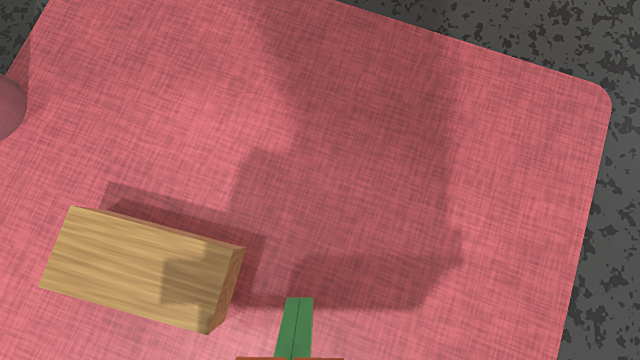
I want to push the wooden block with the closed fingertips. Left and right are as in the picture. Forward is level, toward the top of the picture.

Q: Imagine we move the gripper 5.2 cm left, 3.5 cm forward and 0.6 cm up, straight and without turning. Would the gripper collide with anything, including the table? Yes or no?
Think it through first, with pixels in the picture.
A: Path of the gripper's tip: (300, 308) to (184, 228)
Height above the table: 1.5 cm to 2.1 cm
After 2.9 cm, a finger hits the wooden block at (232, 259).
Answer: Yes
